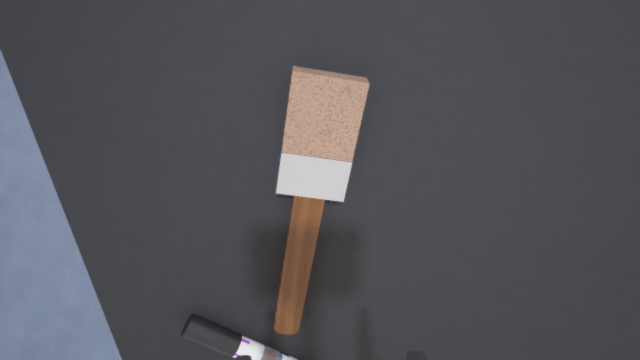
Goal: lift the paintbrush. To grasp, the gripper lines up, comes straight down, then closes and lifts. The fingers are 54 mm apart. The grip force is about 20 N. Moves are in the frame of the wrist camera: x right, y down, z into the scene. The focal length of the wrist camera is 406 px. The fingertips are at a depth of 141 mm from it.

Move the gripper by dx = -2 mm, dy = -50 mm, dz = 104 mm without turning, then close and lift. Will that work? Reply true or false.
true

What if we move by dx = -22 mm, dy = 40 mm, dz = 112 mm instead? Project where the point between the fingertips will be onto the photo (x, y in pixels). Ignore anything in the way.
[290, 343]

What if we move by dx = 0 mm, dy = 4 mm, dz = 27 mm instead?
[328, 339]

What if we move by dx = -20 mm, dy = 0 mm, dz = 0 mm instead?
[271, 357]

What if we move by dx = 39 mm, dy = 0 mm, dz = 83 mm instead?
[397, 291]

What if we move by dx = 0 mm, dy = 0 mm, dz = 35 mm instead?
[327, 321]
